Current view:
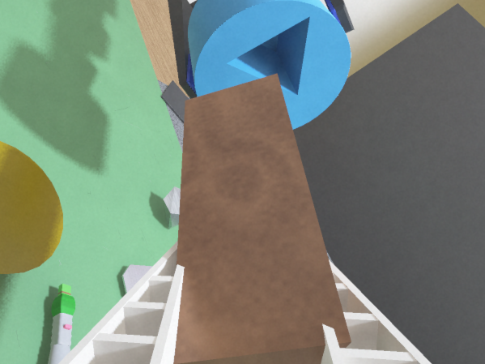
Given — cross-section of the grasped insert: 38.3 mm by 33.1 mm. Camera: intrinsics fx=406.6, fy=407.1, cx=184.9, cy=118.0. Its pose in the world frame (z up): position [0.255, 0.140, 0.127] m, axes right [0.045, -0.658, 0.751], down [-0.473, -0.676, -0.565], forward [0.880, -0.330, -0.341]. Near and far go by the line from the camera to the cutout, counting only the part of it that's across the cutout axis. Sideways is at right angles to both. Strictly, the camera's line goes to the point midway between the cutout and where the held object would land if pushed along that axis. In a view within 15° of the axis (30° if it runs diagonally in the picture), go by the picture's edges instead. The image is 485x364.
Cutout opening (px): (277, 60)
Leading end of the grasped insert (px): (237, 108)
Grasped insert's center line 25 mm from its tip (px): (242, 149)
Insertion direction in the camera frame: [-0.06, -0.61, 0.79]
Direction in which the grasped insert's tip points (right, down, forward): [0.03, -0.62, 0.78]
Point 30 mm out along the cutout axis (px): (294, 94)
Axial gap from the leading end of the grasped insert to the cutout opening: 39.5 mm
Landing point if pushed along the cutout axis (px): (224, 60)
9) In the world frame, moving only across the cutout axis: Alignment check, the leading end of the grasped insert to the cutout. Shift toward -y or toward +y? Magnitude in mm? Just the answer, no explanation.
17.6 mm -y
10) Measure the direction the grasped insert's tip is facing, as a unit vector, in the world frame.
[0.98, 0.14, 0.10]
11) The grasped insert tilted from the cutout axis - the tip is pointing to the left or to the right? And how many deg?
5 deg right
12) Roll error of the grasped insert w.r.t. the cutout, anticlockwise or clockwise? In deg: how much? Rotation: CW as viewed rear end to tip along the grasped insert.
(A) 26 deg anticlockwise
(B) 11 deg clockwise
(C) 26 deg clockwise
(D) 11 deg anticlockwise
B
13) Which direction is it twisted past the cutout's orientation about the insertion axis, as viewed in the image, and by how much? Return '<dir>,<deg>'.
clockwise,11
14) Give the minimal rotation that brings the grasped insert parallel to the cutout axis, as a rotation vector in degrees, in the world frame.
[-1, 4, 3]
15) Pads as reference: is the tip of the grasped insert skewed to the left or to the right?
Left
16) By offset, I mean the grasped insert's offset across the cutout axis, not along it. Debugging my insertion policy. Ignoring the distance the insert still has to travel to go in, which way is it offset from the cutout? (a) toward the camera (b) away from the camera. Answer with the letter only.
a
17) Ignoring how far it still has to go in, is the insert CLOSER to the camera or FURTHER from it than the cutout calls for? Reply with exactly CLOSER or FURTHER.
CLOSER
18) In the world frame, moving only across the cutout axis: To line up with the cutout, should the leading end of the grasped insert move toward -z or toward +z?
+z
